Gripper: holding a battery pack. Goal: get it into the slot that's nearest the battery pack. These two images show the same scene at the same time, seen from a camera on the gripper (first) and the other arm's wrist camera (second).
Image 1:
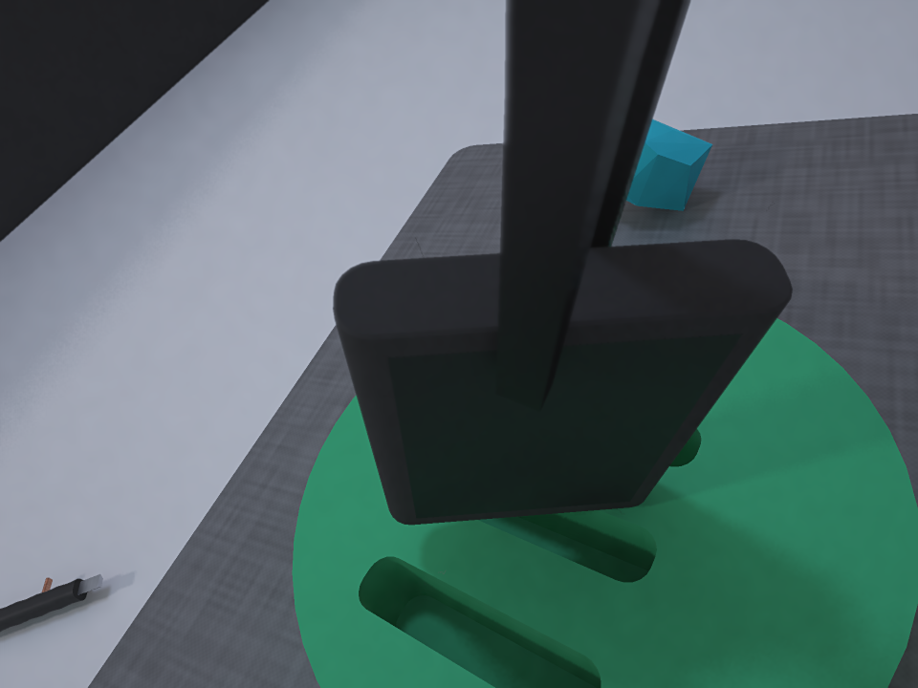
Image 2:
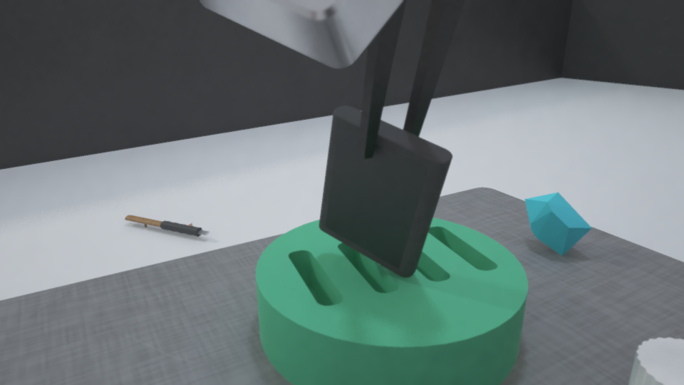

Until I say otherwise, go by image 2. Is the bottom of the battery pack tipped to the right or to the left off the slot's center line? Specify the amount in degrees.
Left, 8°
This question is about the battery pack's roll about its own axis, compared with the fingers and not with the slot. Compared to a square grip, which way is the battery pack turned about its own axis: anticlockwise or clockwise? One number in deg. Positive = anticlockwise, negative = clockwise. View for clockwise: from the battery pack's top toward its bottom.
30
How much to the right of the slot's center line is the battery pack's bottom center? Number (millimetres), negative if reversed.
0
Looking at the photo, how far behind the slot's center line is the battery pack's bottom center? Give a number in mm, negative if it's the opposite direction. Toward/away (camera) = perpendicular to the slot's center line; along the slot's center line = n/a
0
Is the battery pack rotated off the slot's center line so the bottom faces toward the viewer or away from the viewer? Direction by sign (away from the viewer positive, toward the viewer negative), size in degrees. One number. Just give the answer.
19
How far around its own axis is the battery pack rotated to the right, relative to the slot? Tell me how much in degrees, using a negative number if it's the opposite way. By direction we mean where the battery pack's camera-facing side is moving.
35
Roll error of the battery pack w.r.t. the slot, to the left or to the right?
Right
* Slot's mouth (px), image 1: [530, 512]
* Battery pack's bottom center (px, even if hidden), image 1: [518, 489]
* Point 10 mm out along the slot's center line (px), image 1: [521, 492]
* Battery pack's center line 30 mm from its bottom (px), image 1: [530, 436]
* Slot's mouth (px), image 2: [365, 264]
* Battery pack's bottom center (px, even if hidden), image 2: [365, 246]
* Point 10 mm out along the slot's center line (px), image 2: [366, 249]
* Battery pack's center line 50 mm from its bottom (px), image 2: [380, 178]
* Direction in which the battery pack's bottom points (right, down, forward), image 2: [-0.12, 0.77, 0.63]
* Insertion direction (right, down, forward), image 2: [0.00, 0.94, 0.34]
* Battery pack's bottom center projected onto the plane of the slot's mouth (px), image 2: [365, 264]
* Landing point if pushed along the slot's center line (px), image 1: [528, 512]
